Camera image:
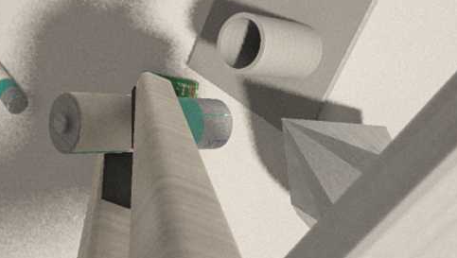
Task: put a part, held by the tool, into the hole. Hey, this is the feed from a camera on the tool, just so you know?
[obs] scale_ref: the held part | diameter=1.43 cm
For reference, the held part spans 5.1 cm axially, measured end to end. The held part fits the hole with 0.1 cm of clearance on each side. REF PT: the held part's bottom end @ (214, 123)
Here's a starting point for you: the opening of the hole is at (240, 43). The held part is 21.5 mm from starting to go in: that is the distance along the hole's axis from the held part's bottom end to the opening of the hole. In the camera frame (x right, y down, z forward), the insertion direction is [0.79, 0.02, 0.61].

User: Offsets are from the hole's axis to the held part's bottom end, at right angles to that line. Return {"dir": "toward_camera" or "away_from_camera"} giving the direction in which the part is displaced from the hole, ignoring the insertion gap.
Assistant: {"dir": "toward_camera"}

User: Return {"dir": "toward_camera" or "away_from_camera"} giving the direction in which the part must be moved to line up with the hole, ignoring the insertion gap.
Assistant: {"dir": "away_from_camera"}

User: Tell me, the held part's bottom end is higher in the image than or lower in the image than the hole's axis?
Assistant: Lower

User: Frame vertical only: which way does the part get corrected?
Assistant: Toward the top

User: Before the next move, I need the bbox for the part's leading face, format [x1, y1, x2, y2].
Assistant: [196, 98, 233, 148]

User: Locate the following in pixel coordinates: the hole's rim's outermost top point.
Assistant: (242, 17)

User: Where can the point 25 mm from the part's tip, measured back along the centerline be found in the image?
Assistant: (147, 123)

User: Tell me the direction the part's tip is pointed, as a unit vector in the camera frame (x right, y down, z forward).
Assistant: [0.79, 0.02, 0.61]

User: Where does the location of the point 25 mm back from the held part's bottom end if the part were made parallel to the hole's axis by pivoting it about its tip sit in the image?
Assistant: (147, 123)

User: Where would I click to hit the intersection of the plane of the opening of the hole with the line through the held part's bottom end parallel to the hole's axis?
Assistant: (262, 124)

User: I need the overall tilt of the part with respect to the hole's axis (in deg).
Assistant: 0
